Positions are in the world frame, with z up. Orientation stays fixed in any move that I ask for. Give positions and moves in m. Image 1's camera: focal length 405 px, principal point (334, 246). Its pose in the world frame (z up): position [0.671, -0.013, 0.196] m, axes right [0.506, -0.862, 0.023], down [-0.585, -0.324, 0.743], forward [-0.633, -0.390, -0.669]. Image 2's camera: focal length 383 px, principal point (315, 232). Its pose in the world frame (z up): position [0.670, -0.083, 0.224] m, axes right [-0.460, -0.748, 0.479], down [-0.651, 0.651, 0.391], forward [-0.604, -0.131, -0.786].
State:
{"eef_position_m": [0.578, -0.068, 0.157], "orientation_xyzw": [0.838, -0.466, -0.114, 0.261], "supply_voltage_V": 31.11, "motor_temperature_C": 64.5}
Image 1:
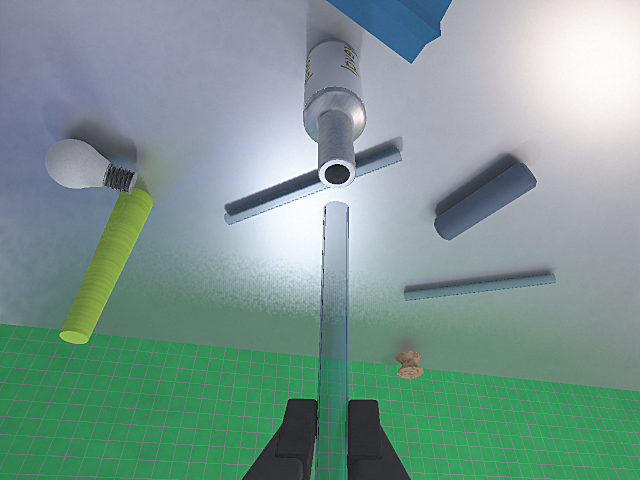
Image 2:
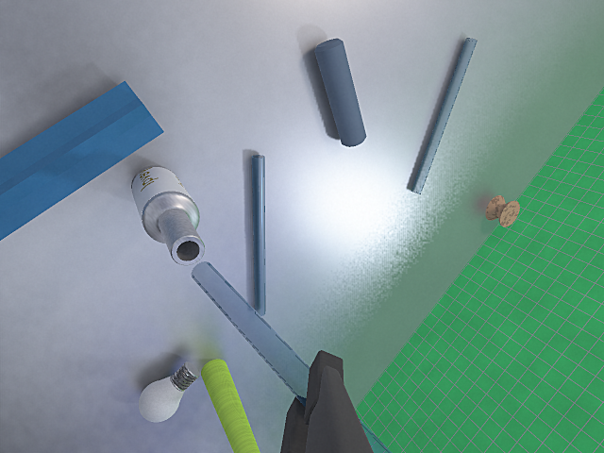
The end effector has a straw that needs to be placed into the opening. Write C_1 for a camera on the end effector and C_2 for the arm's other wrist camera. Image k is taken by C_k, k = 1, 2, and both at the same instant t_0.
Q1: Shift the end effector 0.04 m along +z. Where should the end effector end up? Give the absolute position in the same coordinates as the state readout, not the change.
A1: [0.578, -0.068, 0.197]
